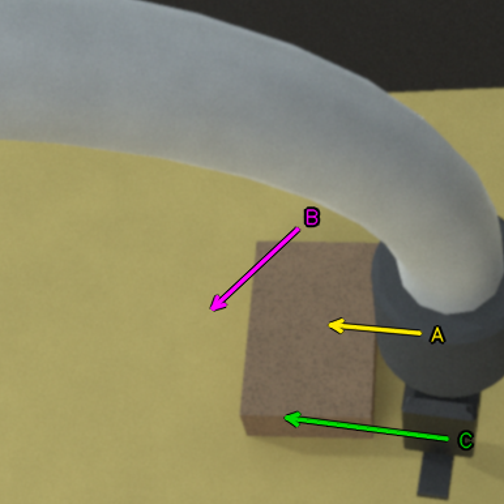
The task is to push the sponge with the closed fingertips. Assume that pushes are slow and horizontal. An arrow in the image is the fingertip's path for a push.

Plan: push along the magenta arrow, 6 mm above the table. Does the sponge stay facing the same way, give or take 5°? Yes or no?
No
